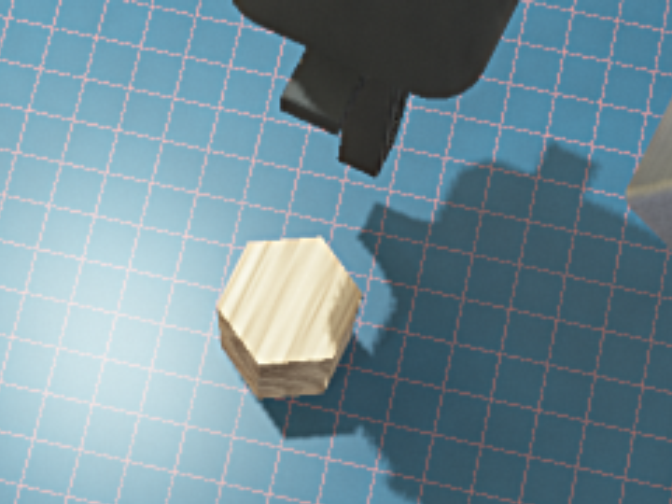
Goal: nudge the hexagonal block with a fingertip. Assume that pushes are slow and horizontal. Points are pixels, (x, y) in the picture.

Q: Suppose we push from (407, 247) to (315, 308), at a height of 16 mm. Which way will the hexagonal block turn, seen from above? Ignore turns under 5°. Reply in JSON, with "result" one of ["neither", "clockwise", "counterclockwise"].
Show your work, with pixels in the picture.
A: In the picture, it goes mostly left.
The center of mass is at (287, 322).
The push's line passes through the center of mass.
Pushing left, through the center of mass, slides it with almost no turn.
Answer: {"result": "neither"}
